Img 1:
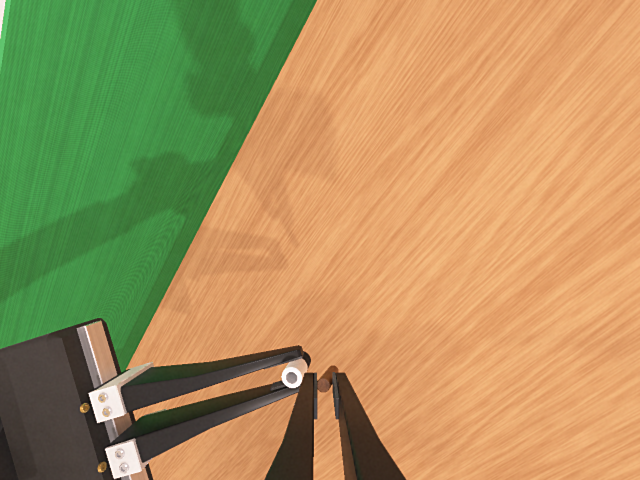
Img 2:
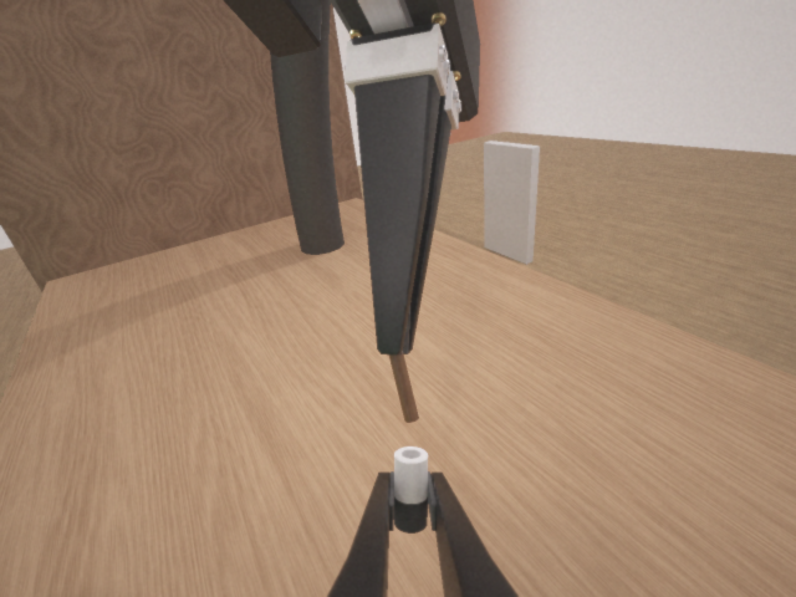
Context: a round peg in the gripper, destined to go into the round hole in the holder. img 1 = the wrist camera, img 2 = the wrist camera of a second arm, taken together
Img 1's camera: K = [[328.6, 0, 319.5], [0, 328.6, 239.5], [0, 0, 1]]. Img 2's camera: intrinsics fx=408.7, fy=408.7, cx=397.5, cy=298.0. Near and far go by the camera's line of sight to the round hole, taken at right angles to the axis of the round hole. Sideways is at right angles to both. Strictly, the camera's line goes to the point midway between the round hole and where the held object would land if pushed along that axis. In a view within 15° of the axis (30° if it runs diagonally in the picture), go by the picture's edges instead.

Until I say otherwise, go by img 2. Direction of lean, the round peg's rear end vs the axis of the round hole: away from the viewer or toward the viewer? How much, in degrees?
Away, 5°
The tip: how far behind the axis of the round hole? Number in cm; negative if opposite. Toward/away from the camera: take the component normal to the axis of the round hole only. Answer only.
2.37
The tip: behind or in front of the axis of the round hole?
Behind
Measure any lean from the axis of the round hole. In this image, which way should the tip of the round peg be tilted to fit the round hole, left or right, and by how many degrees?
Left, 14 degrees
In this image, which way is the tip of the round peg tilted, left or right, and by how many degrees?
Right, 14 degrees
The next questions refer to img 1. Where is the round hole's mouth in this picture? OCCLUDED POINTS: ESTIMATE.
(291, 377)
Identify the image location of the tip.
(333, 371)
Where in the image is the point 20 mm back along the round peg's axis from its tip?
(328, 378)
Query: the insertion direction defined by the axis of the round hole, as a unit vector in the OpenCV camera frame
[0.17, -0.03, 0.98]
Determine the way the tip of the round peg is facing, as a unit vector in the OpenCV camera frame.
[0.15, 0.22, 0.96]
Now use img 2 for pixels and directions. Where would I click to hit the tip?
(412, 420)
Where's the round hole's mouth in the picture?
(411, 453)
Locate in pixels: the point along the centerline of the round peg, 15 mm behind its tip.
(403, 383)
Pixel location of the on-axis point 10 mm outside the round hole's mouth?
(411, 425)
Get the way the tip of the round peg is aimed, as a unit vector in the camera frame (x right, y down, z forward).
[0.24, 0.97, 0.01]
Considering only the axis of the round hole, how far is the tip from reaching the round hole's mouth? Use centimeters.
0.21 cm
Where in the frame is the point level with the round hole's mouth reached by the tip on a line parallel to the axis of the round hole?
(412, 425)
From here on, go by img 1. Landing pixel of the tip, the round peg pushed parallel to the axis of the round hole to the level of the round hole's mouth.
(333, 369)
